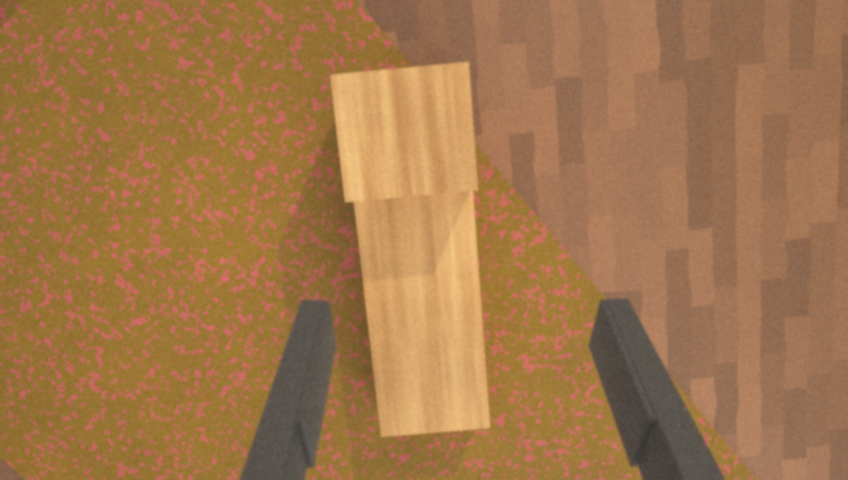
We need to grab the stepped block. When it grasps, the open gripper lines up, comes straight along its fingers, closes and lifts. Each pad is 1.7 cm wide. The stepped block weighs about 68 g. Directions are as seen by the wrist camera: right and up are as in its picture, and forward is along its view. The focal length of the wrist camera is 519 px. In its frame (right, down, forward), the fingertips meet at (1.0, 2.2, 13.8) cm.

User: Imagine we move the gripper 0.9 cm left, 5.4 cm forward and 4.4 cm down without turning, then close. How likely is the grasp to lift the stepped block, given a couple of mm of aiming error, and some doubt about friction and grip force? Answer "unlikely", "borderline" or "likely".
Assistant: likely

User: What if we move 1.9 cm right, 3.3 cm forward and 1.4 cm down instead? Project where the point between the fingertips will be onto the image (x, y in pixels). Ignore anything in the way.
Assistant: (511, 349)

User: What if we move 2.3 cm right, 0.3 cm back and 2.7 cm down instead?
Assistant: (551, 430)
